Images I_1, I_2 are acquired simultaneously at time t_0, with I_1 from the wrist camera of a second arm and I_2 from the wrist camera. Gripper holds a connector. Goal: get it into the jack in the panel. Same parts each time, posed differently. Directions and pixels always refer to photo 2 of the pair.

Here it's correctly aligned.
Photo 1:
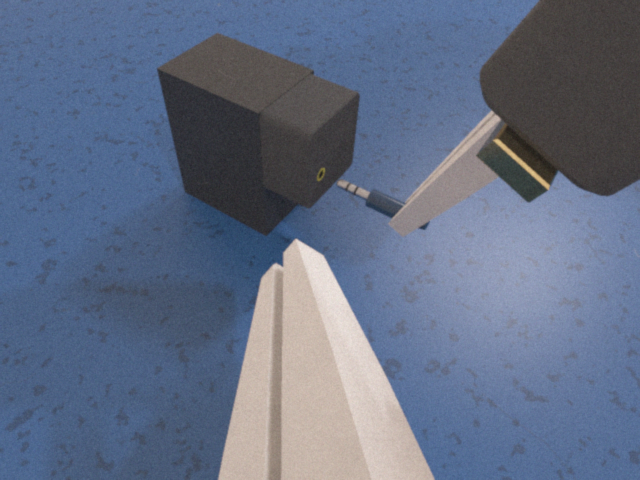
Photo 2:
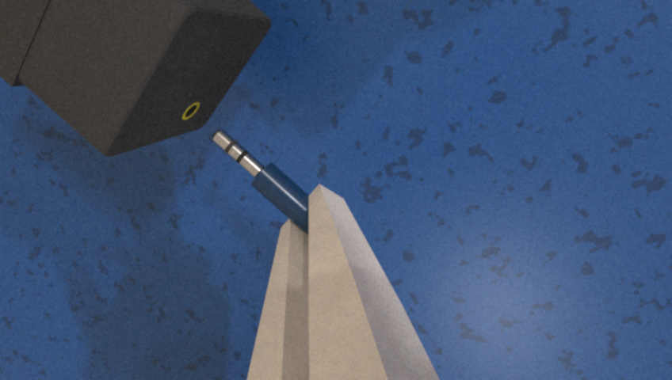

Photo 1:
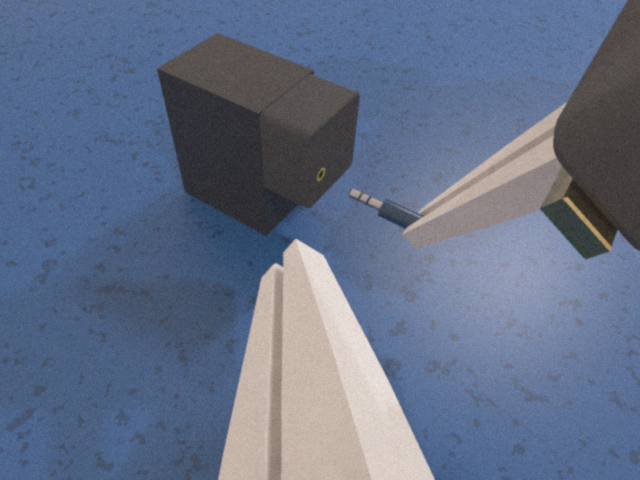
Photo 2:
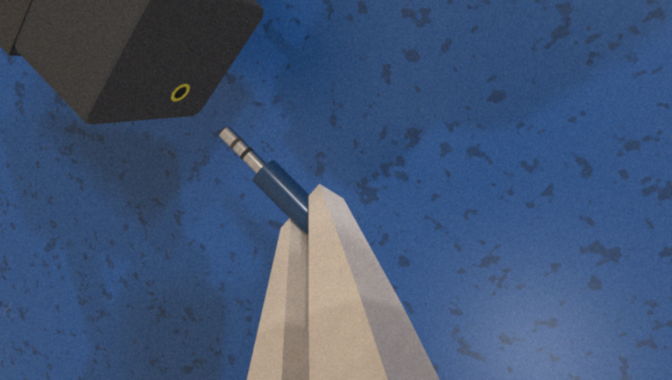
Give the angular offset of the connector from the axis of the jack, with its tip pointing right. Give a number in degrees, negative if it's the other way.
0.0
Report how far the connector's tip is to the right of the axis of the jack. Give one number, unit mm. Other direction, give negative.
0.9
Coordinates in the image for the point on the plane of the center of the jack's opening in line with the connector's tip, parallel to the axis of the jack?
(185, 92)

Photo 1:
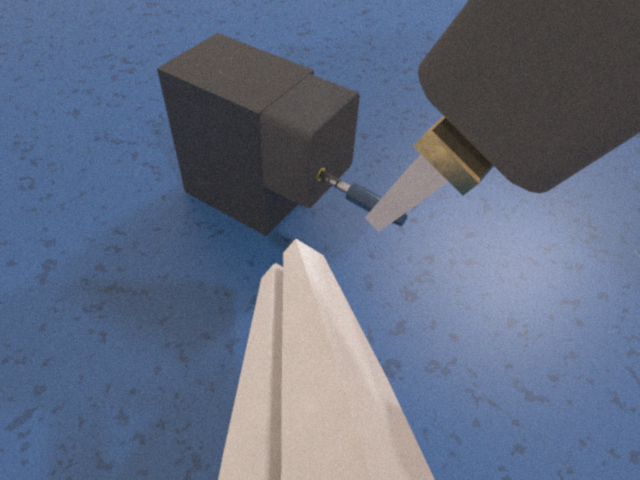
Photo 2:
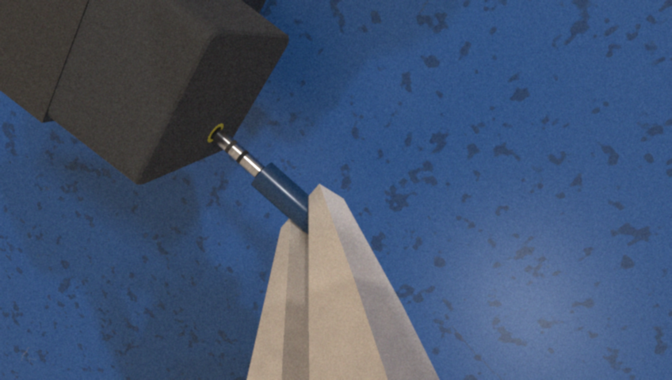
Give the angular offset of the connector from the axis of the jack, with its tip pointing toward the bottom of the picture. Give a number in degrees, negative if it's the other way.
-4.1
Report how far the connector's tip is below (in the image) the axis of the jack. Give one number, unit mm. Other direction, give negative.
0.0
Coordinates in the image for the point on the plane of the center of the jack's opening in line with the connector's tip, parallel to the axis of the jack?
(215, 132)
